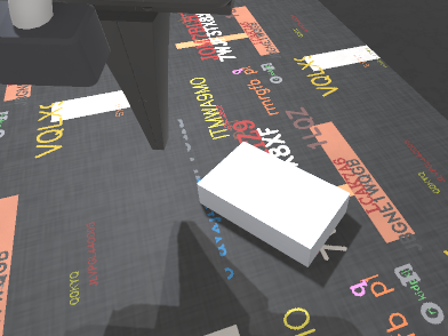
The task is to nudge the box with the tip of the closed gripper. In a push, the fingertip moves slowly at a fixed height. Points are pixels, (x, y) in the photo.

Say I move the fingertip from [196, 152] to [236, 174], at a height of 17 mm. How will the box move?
It slides along with almost no turn.
